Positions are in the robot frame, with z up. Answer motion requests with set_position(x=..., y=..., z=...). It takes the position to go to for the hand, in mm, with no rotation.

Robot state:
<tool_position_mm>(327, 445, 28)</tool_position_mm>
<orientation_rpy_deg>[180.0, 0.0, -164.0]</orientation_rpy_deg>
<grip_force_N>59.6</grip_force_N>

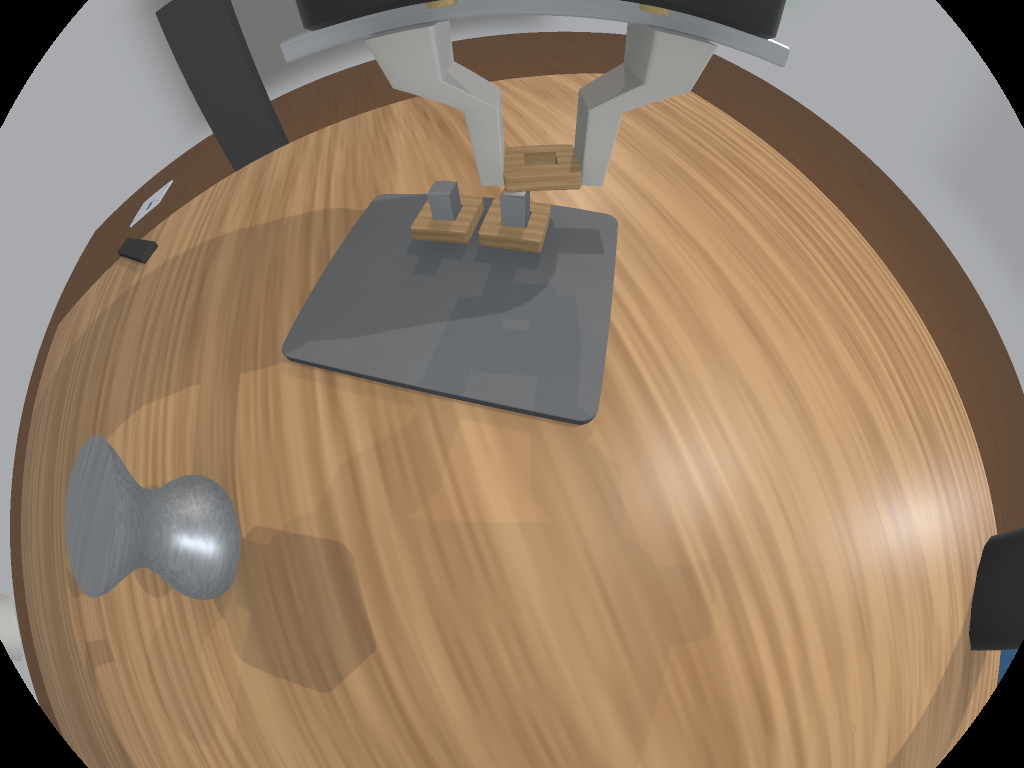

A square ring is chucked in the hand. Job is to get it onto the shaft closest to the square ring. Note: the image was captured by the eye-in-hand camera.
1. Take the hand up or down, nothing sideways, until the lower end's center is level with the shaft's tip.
set_position(x=327, y=445, z=20)
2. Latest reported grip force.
59.6 N
